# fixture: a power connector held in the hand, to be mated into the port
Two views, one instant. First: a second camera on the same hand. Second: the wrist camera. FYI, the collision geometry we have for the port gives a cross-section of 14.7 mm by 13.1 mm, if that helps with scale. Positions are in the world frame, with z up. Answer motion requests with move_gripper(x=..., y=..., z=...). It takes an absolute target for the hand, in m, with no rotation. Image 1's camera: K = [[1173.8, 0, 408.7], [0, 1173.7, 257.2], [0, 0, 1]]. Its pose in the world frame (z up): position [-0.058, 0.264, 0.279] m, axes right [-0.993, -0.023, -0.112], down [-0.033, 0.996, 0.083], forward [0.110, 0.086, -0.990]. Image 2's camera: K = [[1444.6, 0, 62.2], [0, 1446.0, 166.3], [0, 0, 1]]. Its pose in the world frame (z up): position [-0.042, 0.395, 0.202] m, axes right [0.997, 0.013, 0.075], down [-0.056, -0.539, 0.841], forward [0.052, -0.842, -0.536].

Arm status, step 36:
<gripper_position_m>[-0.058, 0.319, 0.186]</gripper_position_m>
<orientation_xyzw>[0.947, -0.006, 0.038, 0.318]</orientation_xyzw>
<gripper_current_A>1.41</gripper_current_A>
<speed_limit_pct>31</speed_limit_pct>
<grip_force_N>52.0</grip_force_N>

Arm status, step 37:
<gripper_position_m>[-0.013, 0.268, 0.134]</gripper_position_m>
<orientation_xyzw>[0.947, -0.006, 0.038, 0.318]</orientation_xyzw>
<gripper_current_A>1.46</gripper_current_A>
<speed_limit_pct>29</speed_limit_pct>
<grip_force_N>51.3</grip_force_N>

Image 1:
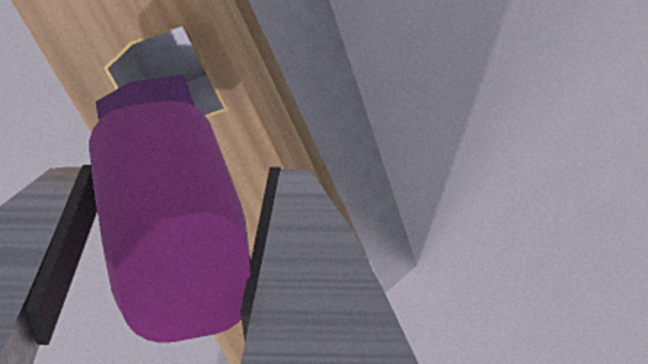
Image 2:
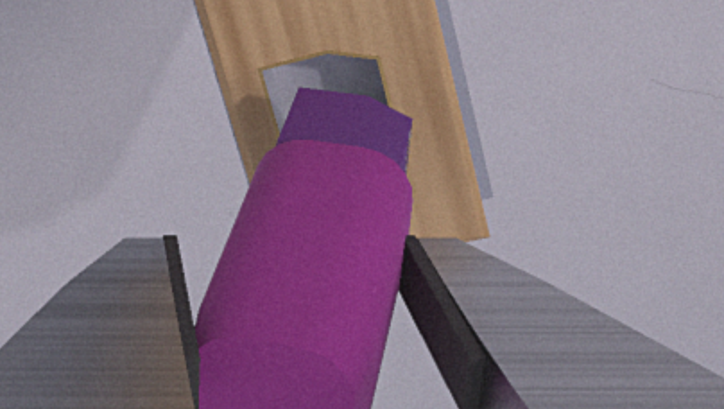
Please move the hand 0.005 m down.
move_gripper(x=-0.013, y=0.268, z=0.129)

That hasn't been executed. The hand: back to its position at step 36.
move_gripper(x=-0.058, y=0.319, z=0.186)

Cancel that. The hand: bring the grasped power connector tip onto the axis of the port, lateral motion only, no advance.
move_gripper(x=-0.015, y=0.267, z=0.134)
